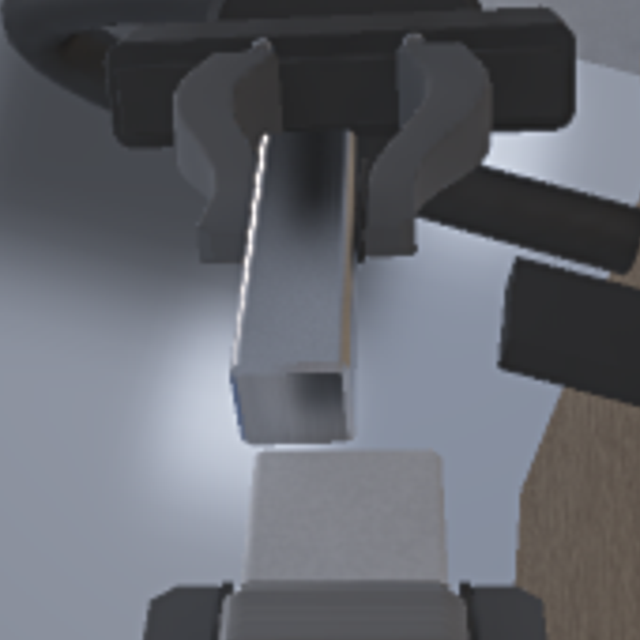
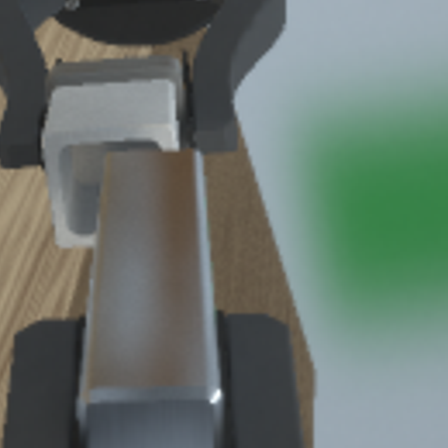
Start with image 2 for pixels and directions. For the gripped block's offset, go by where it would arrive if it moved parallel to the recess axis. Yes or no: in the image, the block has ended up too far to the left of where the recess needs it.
No

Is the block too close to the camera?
Yes.

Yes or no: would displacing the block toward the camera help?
No

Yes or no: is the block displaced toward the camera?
Yes
